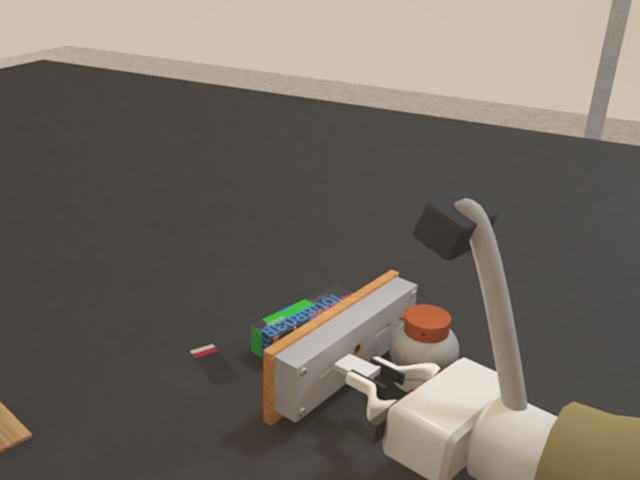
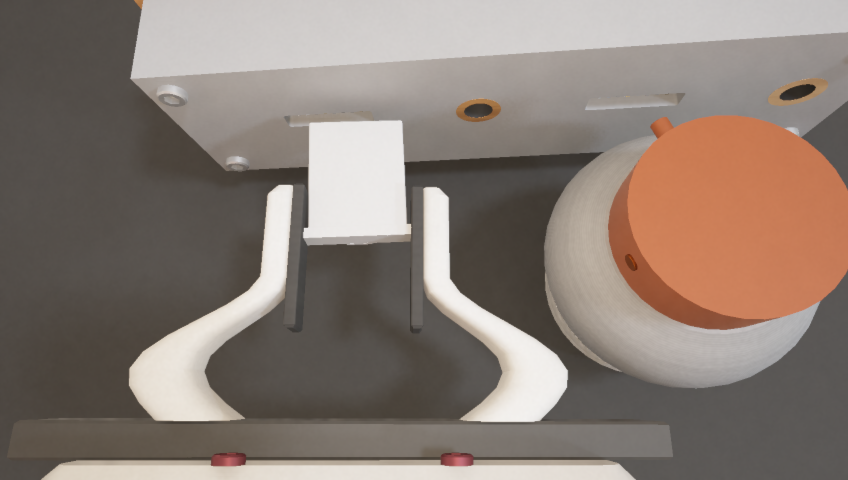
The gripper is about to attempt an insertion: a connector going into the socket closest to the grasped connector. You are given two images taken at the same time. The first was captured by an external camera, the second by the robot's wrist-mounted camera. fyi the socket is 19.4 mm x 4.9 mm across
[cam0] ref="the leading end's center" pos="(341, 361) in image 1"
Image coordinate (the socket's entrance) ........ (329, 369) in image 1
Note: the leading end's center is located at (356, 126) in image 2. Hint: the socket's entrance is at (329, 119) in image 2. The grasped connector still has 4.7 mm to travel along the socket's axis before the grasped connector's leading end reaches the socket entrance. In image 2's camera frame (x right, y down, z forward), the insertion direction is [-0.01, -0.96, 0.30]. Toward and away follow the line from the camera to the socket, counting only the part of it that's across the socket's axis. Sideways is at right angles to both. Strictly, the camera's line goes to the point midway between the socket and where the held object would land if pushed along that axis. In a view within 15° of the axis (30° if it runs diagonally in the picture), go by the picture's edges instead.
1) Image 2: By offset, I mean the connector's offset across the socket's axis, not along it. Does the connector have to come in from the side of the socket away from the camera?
No
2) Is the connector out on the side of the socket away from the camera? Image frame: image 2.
No
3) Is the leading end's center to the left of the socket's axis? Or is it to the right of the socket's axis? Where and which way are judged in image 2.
right
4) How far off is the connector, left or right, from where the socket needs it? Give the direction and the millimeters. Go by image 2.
5.8 mm right
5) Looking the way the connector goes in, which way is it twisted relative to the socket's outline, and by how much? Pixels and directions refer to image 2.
Clockwise, 7°
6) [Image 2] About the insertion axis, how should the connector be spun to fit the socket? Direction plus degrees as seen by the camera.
CCW 7°
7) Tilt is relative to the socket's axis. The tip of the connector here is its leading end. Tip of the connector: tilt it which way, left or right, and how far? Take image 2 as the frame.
2° to the right
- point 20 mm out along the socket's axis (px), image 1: (352, 381)
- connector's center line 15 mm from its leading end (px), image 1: (359, 370)
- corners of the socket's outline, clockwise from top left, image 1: (320, 372), (338, 359), (337, 365), (320, 378)
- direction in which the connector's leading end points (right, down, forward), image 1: [-0.80, -0.29, 0.53]
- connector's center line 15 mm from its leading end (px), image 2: (357, 193)
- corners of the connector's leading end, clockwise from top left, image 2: (308, 121), (402, 119), (401, 130), (312, 132)
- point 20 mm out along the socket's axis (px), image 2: (326, 204)
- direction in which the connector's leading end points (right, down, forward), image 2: [-0.05, -0.95, 0.30]
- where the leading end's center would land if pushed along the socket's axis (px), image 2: (356, 105)
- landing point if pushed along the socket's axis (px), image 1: (335, 358)
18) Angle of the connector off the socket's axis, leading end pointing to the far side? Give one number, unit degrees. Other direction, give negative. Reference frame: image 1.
-2
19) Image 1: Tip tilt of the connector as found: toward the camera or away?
As found, the tip is tilted 2° toward the camera.
